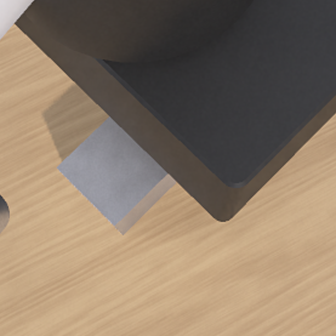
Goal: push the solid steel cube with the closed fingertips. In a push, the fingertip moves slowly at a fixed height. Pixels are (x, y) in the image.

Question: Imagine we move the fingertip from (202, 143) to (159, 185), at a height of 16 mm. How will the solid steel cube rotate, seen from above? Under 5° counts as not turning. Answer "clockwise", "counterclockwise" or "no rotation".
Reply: clockwise
